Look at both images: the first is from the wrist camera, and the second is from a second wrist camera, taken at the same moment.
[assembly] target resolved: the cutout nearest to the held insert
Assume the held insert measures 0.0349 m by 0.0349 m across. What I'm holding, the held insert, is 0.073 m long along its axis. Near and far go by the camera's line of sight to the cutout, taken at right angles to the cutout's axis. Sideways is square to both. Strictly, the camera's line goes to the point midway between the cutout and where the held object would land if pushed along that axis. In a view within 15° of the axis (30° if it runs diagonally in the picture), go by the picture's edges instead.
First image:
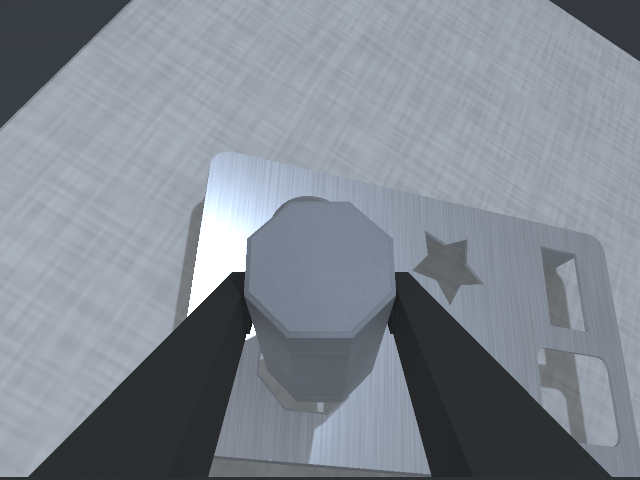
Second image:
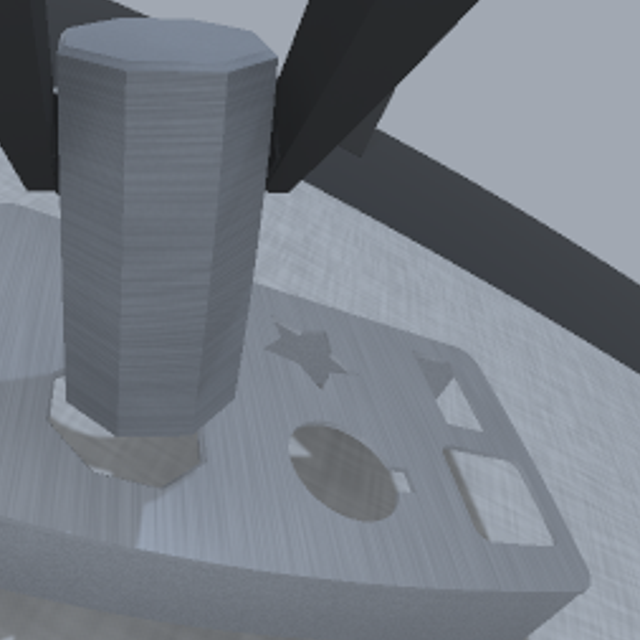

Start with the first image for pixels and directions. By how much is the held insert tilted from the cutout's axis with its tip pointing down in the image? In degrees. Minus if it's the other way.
1
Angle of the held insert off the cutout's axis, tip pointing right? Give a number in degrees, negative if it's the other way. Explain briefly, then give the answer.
Tip at (320, 351)
50 mm back along its center line: (320, 299)
If it were straight, that would be at (381, 306)
The difference has a component of 57.7 px left
At about 3.47 px/mm, that's 57.7 / 3.47 = 16.6 mm
Its back end leans asin(16.6 / 50) = 19° that way, so its tip points right
Answer: 19
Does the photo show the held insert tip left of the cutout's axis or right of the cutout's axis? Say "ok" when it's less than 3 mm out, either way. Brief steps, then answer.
Tip at (320, 351), cutout at (309, 359)
Gap along the axis ≈ 11.5 mm
Pushed straight in, it lands at (309, 359)
Its miss has a component of 0.0 px right
Scale that way ≈ 2.66 px/mm
Offset = 0.0 / 2.66 = 0.0 mm
Answer: ok
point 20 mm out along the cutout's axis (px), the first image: (328, 345)
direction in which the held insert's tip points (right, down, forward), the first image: [0.00, 0.44, 0.90]
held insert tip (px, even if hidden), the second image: (148, 382)
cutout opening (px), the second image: (129, 417)
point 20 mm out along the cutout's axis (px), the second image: (163, 354)
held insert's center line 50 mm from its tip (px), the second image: (160, 166)
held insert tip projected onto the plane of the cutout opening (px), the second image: (129, 417)
